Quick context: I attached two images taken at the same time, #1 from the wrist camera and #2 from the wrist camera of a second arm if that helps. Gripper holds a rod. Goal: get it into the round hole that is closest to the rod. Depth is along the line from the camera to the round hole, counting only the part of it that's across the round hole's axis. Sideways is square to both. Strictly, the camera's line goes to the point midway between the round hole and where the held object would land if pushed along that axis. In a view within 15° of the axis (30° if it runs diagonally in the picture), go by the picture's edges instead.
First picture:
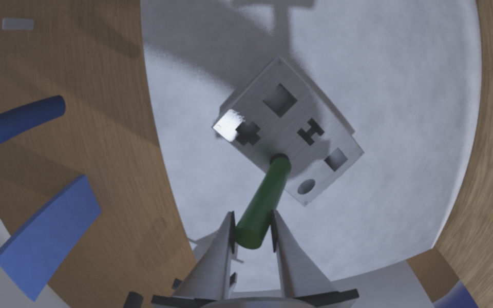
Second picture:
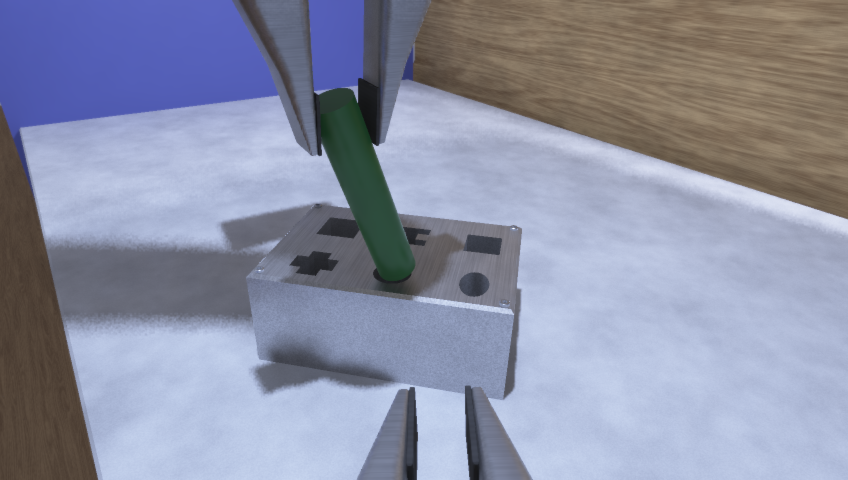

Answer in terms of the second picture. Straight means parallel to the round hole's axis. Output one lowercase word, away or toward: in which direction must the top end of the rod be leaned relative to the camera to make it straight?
away
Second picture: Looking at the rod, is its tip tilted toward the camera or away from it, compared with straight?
away
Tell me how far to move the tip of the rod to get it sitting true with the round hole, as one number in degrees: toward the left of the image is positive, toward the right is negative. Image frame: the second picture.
16°
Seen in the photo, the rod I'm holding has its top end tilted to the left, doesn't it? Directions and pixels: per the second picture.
Yes
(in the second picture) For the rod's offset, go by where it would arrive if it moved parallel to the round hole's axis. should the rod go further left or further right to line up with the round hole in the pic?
further left
